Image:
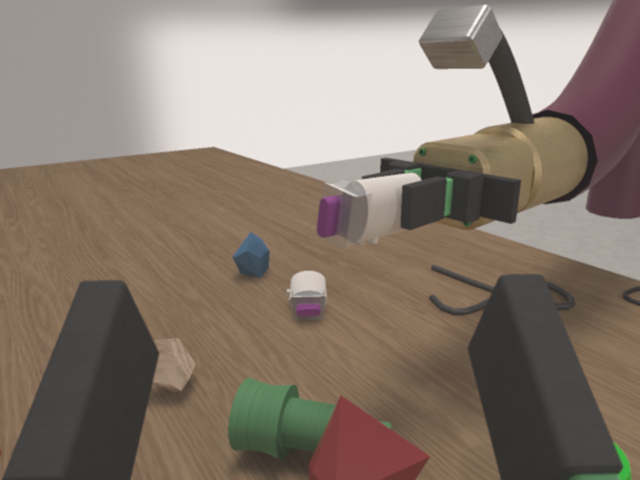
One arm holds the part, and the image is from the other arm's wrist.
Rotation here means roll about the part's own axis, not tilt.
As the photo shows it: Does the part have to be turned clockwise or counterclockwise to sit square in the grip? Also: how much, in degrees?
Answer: 7° counterclockwise
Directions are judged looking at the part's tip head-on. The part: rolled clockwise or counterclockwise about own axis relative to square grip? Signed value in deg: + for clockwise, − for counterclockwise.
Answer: 7
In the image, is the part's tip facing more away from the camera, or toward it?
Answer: Toward
